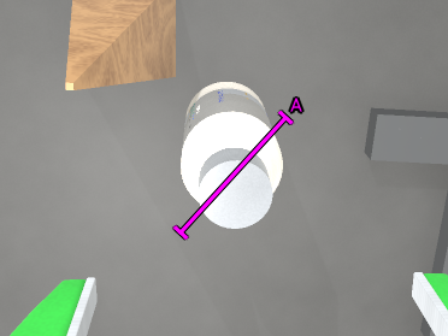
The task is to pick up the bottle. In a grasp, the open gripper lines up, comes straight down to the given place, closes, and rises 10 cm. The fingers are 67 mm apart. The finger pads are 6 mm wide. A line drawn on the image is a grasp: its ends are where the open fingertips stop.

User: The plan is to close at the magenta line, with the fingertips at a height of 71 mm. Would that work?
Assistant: Yes
